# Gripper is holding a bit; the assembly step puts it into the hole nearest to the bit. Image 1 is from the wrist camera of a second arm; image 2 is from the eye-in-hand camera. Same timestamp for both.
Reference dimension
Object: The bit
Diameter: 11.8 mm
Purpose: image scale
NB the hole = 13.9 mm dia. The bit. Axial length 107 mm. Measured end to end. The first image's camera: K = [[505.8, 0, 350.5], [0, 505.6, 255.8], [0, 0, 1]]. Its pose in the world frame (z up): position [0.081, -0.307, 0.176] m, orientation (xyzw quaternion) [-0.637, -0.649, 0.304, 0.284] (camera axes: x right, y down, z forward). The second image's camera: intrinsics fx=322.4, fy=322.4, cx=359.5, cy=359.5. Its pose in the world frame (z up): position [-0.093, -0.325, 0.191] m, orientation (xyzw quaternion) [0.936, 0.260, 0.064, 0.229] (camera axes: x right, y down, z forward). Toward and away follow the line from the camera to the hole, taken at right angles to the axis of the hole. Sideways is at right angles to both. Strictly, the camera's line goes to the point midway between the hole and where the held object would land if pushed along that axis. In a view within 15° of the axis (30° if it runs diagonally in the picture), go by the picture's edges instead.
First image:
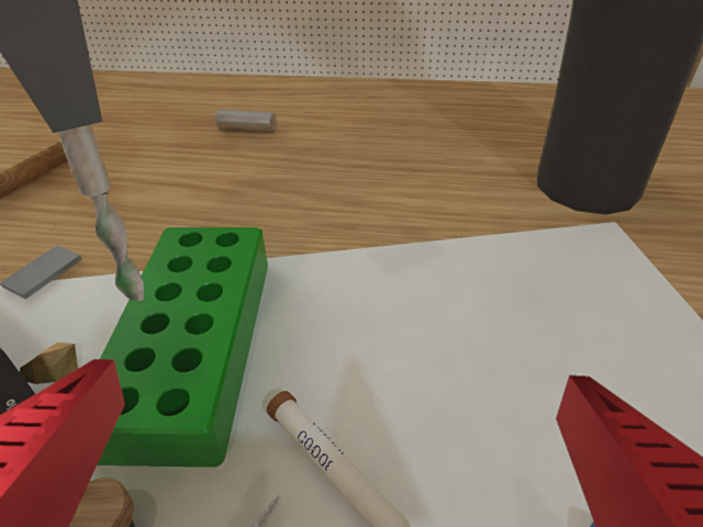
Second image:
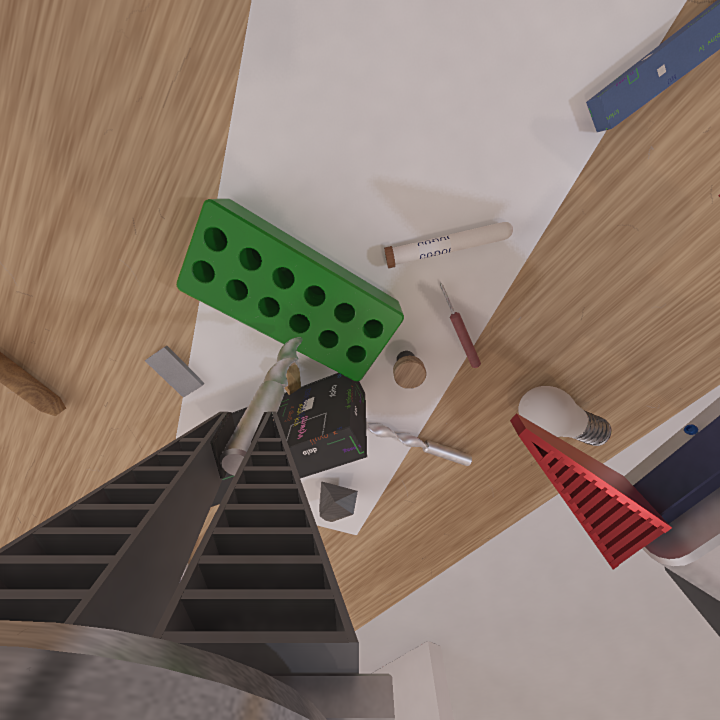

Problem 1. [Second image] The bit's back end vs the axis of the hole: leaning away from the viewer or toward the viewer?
toward
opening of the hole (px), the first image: (155, 323)
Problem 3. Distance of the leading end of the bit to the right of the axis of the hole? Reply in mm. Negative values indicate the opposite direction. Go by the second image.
2
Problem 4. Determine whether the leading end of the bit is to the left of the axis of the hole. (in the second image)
no
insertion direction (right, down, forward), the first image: [0.02, 0.76, 0.65]
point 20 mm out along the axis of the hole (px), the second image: (294, 335)
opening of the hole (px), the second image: (299, 323)
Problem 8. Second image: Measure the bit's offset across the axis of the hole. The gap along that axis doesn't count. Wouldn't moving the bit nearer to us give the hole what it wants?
Yes
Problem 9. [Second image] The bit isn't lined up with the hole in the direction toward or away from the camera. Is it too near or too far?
Too far
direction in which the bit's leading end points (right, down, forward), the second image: [0.00, -0.42, 0.91]
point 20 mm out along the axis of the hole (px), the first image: (143, 295)
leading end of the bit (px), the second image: (294, 342)
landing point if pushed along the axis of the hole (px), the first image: (146, 326)
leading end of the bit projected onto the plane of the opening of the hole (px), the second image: (300, 329)
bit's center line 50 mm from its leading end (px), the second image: (276, 381)
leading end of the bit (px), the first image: (133, 295)
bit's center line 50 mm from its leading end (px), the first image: (102, 208)
